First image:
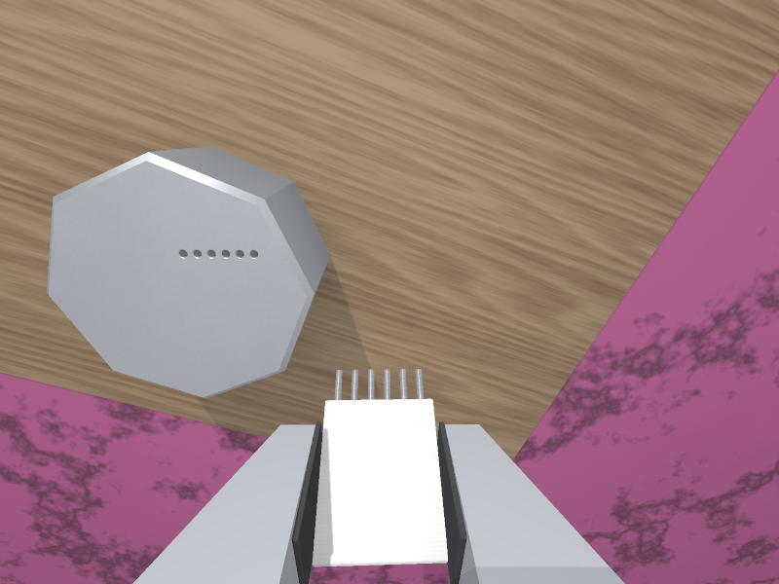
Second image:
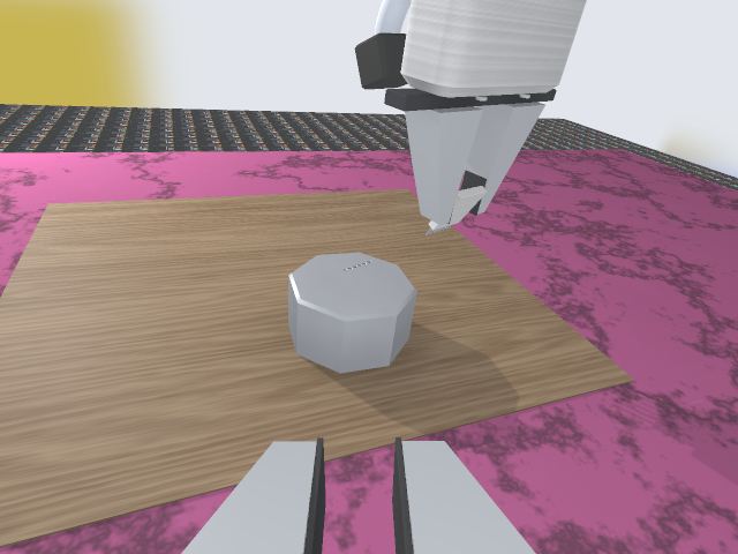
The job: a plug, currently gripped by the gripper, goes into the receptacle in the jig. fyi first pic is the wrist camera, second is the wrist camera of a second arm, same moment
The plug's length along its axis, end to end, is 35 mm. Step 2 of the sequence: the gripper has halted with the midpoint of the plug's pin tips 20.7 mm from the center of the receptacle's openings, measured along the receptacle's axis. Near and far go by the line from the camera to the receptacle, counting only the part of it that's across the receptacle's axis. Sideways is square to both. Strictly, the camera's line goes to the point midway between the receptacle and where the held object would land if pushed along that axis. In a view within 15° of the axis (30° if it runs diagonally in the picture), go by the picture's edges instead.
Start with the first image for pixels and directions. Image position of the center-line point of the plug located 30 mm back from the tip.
(380, 532)

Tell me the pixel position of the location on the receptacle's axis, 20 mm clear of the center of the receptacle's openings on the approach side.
(177, 285)

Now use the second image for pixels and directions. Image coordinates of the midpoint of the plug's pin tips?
(436, 231)

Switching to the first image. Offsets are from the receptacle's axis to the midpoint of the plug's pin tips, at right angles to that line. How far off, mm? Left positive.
-44.9 mm

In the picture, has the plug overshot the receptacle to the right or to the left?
It has overshot to the right.

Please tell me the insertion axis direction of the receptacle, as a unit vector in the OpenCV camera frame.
[-0.02, -0.40, 0.91]

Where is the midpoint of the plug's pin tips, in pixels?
(379, 370)

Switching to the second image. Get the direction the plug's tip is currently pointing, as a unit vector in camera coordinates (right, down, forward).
[-0.42, 0.52, 0.74]

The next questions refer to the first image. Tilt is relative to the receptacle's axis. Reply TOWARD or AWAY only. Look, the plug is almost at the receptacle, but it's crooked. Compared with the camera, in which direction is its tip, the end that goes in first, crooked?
TOWARD

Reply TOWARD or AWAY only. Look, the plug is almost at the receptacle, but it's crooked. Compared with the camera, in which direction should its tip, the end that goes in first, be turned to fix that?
AWAY

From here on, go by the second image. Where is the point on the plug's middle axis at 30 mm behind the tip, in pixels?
(467, 197)

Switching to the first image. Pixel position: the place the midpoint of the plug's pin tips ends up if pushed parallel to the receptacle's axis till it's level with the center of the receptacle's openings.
(379, 325)

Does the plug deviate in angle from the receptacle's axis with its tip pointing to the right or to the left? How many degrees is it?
Left, 14°

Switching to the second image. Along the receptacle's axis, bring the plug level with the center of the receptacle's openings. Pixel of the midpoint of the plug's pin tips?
(430, 263)

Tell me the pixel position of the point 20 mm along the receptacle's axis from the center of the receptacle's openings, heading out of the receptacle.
(360, 234)

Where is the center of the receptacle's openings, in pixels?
(357, 265)

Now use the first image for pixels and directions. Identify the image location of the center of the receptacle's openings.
(218, 254)
